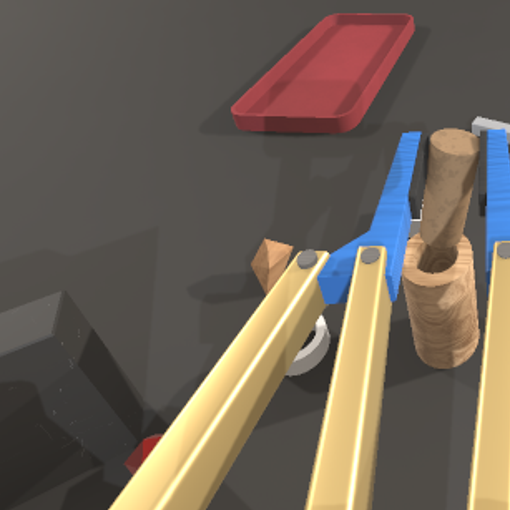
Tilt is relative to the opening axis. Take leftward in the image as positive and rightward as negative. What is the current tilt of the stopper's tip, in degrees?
14°

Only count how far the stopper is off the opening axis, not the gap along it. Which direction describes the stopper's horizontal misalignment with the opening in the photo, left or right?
Right

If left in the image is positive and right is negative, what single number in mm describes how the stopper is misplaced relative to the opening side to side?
-3 mm

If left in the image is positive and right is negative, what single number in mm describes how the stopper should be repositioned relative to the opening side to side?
+3 mm

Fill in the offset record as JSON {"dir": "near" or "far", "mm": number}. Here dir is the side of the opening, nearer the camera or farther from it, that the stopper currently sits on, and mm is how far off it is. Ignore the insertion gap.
{"dir": "near", "mm": 2}

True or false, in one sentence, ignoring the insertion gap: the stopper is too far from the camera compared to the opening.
False, it is not too far from the camera.

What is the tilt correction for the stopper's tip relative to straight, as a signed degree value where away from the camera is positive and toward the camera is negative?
+5°
